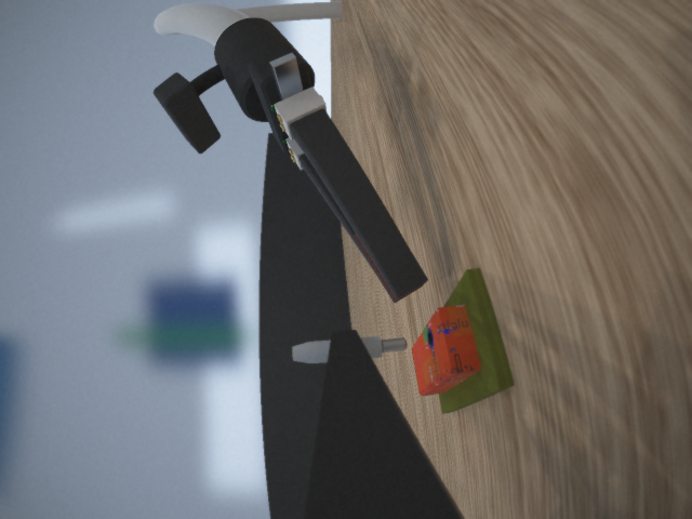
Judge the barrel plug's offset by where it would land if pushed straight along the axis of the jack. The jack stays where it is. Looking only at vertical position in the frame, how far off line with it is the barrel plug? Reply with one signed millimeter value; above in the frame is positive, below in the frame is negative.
-0.9 mm

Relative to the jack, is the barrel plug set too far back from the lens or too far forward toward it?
Too far forward toward the lens, 3.8 mm.

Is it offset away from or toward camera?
Toward
